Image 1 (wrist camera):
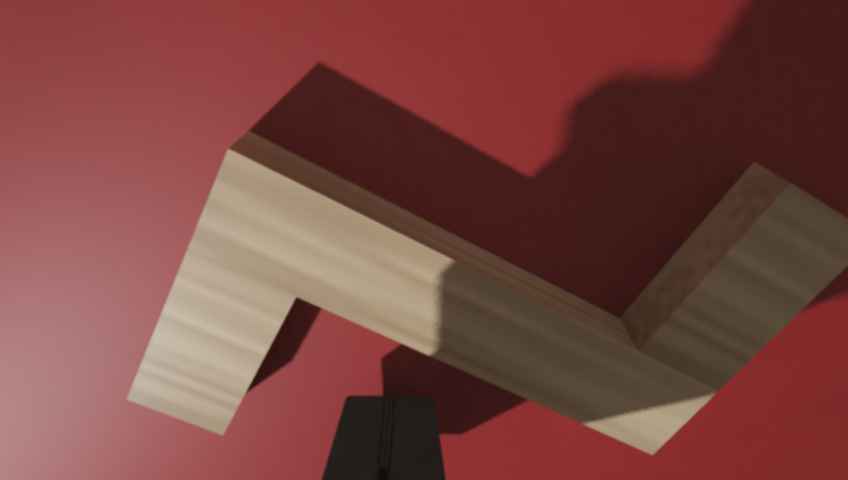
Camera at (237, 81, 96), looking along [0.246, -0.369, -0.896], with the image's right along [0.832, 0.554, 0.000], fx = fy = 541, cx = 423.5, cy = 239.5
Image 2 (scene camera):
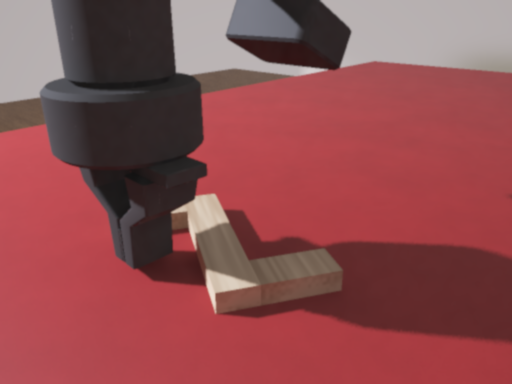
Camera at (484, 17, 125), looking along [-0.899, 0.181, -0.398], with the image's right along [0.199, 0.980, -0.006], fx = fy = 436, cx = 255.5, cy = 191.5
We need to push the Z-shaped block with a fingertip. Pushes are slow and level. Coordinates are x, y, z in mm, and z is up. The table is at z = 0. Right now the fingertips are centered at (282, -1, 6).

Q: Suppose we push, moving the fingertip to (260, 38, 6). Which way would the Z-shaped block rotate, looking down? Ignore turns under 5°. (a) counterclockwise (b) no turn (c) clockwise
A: c
